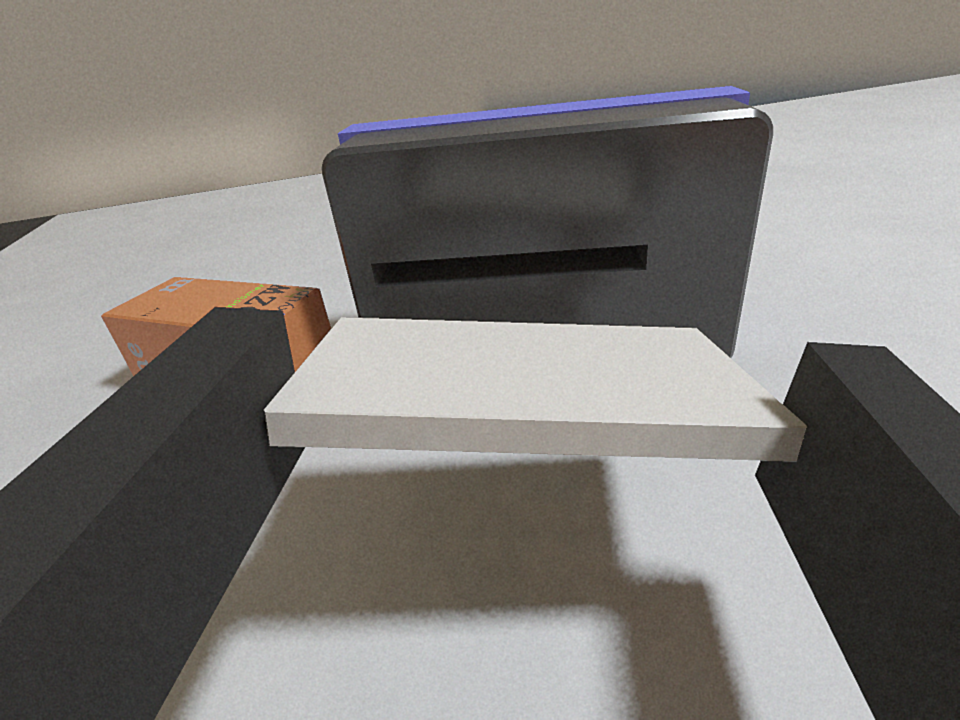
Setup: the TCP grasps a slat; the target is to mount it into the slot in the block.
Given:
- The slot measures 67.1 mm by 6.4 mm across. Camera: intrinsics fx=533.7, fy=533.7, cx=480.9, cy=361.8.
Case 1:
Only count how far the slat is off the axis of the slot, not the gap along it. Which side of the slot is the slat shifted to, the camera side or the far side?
The camera side, 1 mm.
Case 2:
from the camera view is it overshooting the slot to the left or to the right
to the right
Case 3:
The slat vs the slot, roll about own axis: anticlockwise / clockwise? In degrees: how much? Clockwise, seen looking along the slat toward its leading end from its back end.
Clockwise, 7°
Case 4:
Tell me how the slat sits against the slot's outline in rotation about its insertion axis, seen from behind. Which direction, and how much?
Clockwise, 7 degrees
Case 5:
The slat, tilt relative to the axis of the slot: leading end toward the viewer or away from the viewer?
Away
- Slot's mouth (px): [506, 266]
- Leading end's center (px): [518, 335]
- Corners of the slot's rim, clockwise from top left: [370, 263], [648, 244], [646, 269], [376, 287]
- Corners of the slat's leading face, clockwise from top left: [341, 317], [695, 328], [691, 353], [343, 342]
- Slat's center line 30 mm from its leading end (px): [530, 409]
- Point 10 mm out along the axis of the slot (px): [504, 283]
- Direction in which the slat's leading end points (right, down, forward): [0.01, -0.38, 0.93]
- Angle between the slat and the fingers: 10°
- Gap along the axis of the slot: 0.036 m
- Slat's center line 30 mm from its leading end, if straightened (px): [514, 442]
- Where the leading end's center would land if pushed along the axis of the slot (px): [520, 262]
